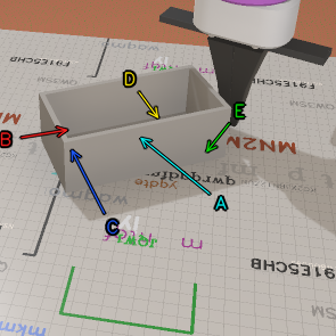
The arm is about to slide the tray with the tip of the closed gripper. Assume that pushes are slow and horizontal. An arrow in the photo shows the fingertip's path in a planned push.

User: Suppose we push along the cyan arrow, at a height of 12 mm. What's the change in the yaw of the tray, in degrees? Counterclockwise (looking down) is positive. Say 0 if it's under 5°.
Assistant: 14
